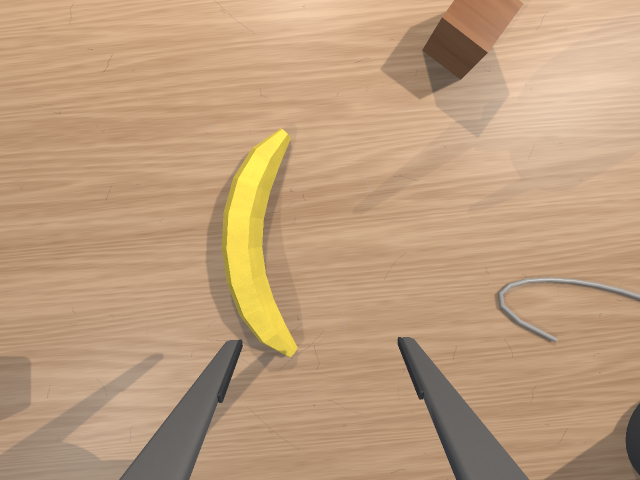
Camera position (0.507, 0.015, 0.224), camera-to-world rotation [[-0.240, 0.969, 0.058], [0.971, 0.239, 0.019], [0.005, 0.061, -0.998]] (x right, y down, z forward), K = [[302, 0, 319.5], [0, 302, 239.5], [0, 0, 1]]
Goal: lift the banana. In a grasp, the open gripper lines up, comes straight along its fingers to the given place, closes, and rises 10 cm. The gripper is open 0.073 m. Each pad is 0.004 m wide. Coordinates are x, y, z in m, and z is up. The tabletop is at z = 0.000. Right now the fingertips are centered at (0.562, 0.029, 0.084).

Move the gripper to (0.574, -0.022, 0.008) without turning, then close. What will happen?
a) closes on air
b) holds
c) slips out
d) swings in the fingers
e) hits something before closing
b
